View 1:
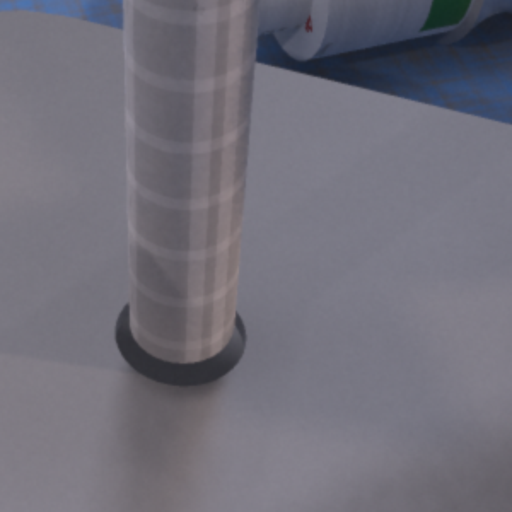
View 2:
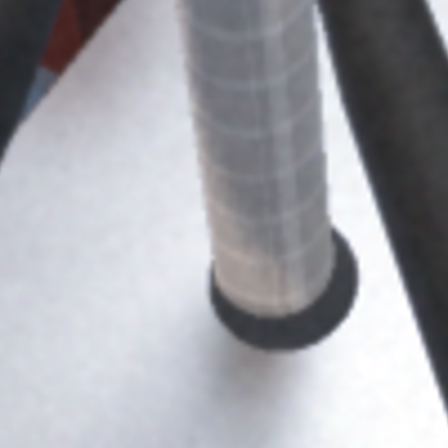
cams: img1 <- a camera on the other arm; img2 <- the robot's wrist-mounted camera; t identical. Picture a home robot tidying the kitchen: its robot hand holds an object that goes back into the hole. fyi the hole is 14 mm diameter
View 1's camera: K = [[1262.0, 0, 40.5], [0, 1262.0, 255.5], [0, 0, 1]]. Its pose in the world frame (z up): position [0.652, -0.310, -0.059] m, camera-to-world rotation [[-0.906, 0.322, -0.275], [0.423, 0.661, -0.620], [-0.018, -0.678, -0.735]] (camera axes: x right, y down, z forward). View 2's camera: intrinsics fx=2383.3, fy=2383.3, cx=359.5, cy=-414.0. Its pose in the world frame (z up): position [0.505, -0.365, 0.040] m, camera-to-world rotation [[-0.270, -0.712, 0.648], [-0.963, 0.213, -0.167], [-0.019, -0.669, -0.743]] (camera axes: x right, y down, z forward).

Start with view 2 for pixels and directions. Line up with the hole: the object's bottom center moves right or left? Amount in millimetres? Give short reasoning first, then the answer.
Bottom at x=273, y=261, hole at x=283, y=278
Gap along the axis ≈ 3.1 mm
Pushed straight in, it lands at x=275, y=276
Its miss has a component of 8.6 px left
Scale that way ≈ 10.93 px/mm
Offset = 8.6 / 10.93 = 0.8 mm
So: right, 0.8 mm
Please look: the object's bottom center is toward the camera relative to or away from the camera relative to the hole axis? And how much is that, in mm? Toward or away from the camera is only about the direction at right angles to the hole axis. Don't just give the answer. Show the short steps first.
View 2: bottom at x=273, y=261, hole at x=283, y=278
View 1: bottom at x=181, y=321, hole at x=180, y=333
Let g be the gap along the axis, d the offset away from view 2's camera, and s the offset to the right in view 2
s ≈ -0.8 mm
In view 2 it looks 1.6 mm out along the axis: 0.44 g + 0.9 d = 1.6
In view 1 it looks 1.3 mm out along the axis: 0.63 g - 0.32 d + 0.7 s = 1.3
Solving: g = 3.1 mm, d = 0.3 mm
So: away, 0.3 mm
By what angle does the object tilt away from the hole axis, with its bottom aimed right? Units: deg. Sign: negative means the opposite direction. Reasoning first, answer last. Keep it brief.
Bottom at x=273, y=261
30 mm back along its center line: x=253, y=76
If it were straight, that would be at x=256, y=92
The difference has a component of 1.6 px left
At about 12.28 px/mm, that's 1.6 / 12.28 = 0.1 mm
Its tail end leans asin(0.1 / 30) = 0° that way
So: 0
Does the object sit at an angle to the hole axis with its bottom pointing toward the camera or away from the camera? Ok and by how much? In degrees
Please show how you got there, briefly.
If it were straight, the object would be seen about 26° from end-on
It's seen about 29° from end-on
Its tail end leans 29 - 26 = 3° away from the camera, so its bottom points toward the camera
So: toward, 3°
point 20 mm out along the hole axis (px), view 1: x=193, y=201
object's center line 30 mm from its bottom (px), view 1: x=188, y=106
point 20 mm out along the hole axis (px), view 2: x=273, y=172
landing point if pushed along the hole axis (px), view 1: x=180, y=339
